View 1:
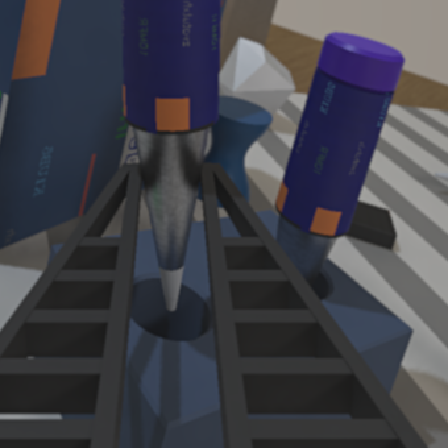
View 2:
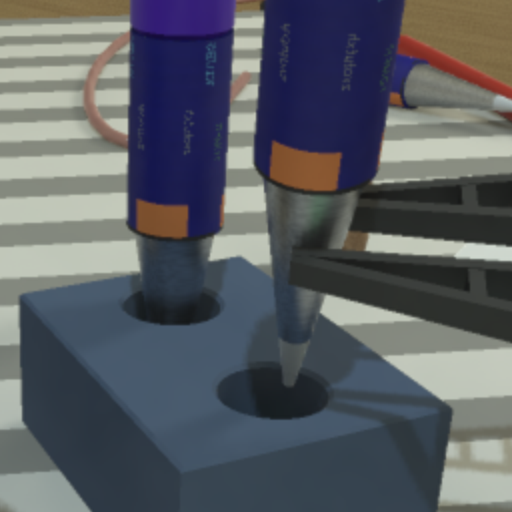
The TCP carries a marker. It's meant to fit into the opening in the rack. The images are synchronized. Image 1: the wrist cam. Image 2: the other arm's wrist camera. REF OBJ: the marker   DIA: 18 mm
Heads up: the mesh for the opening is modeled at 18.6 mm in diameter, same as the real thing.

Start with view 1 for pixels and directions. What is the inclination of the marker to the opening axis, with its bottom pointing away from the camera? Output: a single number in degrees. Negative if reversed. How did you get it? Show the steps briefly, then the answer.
If it were straight, the marker would be seen about 53° from end-on
It's seen about 50° from end-on
Its upper end leans 53 - 50 = 3° nearer to the camera, so its bottom points further from the camera
Final answer: +3
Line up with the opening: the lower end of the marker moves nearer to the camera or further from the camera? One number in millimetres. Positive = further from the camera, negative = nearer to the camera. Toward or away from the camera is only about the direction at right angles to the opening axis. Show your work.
View 1: bottom at x=171, y=307, opening at x=169, y=304
View 2: bottom at x=288, y=383, opening at x=272, y=389
Let g be the gap along the axis, d the offset away from view 1's camera, and s the offset to the right in view 1
s ≈ 0.6 mm
In view 1 it looks -0.5 mm out along the axis: 0.8 g + 0.6 d = -0.5
In view 2 it looks 2.6 mm across the axis (right is positive): -0.98 d + 0.19 s = 2.6
Solving: g = 1.3 mm, d = -2.5 mm
Final answer: +2.5
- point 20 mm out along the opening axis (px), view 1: x=191, y=221
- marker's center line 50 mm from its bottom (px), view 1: x=171, y=78
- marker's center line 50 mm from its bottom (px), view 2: x=320, y=116
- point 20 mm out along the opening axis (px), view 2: x=281, y=279
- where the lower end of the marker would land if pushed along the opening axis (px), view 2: x=288, y=390
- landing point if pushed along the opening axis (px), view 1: x=169, y=313
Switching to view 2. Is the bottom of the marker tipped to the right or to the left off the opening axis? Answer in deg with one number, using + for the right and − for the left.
-1
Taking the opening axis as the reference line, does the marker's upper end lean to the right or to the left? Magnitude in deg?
right, 1°
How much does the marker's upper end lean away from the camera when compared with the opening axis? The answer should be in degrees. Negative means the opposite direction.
-13
